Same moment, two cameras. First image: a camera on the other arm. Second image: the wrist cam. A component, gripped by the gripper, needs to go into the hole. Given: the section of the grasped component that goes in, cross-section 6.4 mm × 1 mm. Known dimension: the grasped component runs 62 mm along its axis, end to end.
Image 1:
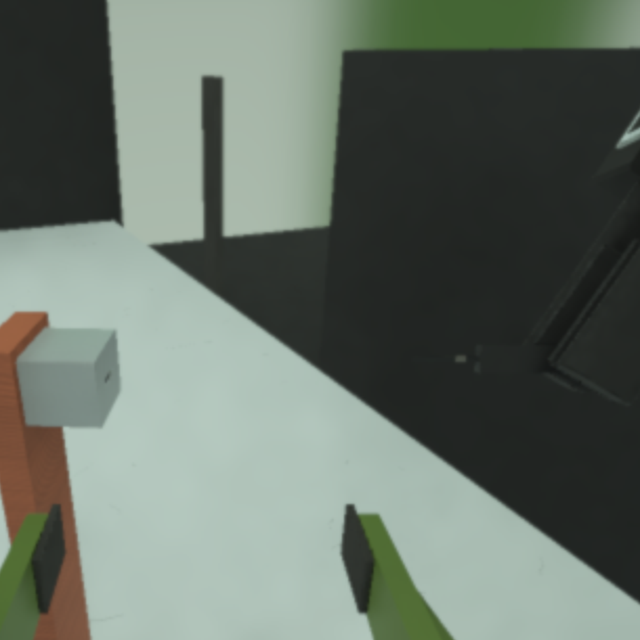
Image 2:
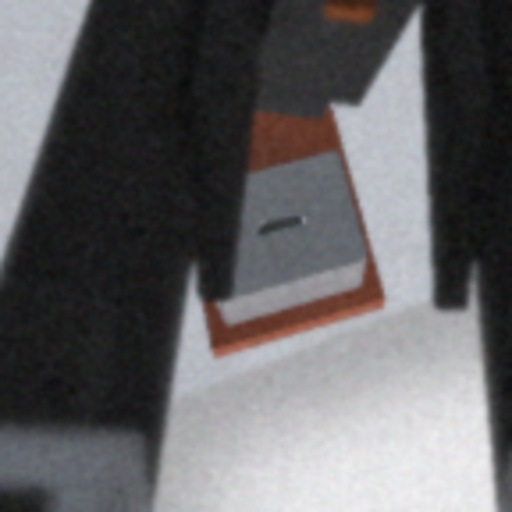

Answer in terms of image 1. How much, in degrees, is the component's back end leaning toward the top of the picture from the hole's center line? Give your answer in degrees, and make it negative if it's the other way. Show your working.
Tip at [412, 359]
20 mm back along its center line: [516, 358]
If it were straight, that would be at [512, 361]
The difference has a component of 3.2 px toward the top of the picture
At about 5.02 px/mm, that's 3.2 / 5.02 = 0.6 mm
Its back end leans asin(0.6 / 20) = 2° that way, so its tip points toward the bottom of the picture
Answer: 2

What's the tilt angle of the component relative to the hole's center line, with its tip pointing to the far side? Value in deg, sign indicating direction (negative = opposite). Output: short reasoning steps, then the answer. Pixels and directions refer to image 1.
If it were straight, the component would be seen about 100° from end-on
It's seen about 92° from end-on
Its back end leans 100 - 92 = 8° to the near side, so its tip points to the far side
Answer: 8

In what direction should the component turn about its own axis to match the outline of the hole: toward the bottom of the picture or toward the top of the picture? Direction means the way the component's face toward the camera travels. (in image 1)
Down

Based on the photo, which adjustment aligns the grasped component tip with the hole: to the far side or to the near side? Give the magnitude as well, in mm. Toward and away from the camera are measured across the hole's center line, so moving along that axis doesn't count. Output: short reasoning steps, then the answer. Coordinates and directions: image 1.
Image 1: tip at [412, 359], hole at [108, 377]
Image 2: tip at [288, 111], hole at [279, 224]
Let g be the gap along the axis, d the offset away from image 1's camera, and s the offset downward in image 1
s ≈ -5.6 mm
In image 1 it looks 62.4 mm out along the axis: 0.97 g + 0.24 d = 62.4
In image 2 it looks 1.8 mm across the axis (right is positive): -0.97 d + 0.24 s = 1.8
Solving: g = 65.1 mm, d = -3.2 mm
Answer: Far side, 3.2 mm

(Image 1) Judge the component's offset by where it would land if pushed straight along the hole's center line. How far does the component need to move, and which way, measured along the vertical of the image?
5.6 mm toward the bottom

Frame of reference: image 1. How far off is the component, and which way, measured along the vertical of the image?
5.6 mm toward the top
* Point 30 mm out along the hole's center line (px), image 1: [243, 381]
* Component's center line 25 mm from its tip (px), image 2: [328, 16]
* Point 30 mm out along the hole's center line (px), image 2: [273, 159]
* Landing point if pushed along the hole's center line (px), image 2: [296, 269]
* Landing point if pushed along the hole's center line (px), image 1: [105, 351]
